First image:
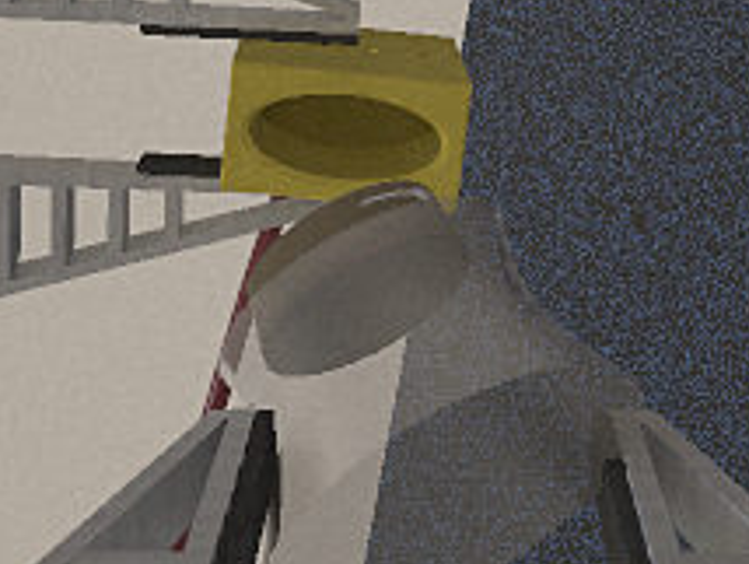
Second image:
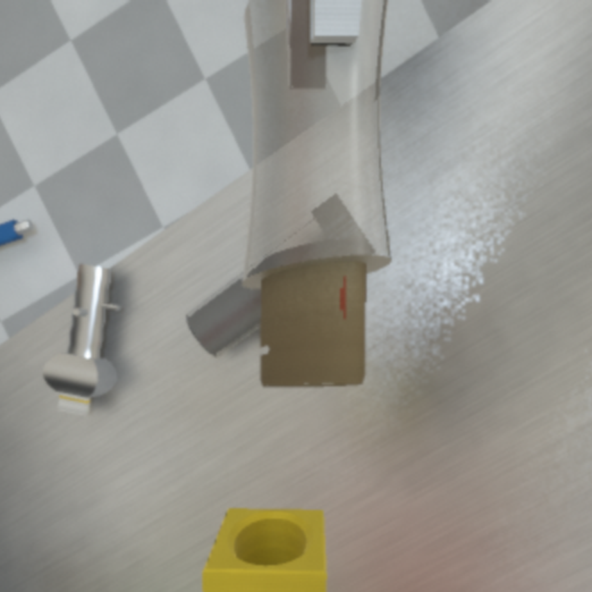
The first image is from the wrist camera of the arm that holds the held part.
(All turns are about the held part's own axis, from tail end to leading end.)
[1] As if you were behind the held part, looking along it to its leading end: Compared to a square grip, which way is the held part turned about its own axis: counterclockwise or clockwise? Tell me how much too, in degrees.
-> Counterclockwise, 28°
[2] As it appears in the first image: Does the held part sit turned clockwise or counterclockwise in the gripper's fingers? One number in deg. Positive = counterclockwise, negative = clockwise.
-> 28
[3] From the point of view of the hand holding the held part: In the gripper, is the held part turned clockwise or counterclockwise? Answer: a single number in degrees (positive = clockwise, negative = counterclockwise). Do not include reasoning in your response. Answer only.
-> -28
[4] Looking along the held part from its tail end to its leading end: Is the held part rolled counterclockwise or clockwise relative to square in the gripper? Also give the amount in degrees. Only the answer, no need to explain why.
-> Counterclockwise, 28°
